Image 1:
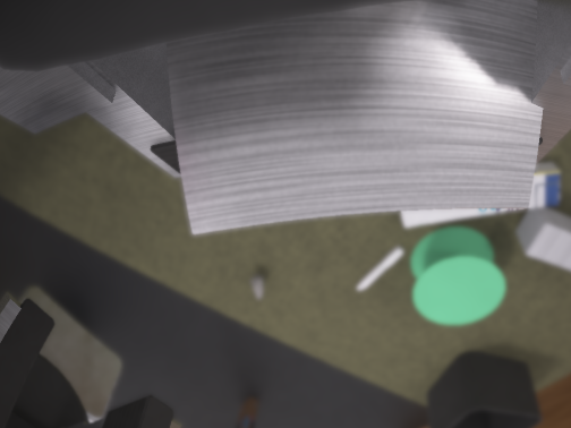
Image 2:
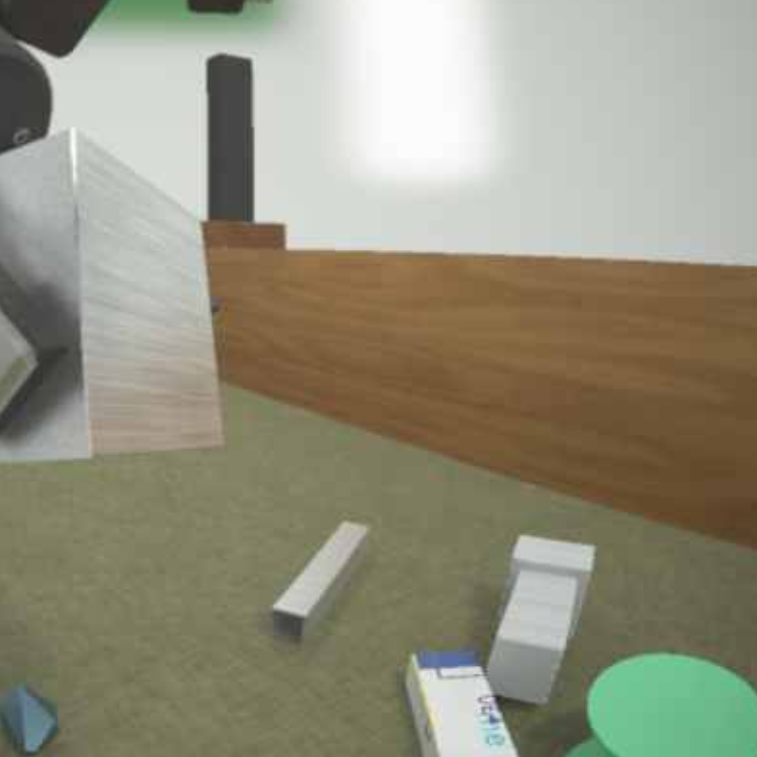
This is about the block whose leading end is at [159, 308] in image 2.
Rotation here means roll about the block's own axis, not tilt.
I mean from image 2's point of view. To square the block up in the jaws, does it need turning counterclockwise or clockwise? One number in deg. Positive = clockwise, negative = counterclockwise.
-15
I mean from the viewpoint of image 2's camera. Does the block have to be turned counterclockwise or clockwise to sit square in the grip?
counterclockwise
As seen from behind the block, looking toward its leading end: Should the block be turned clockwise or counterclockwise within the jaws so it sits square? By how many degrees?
clockwise, 15°
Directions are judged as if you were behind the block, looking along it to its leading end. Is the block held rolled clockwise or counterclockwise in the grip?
counterclockwise
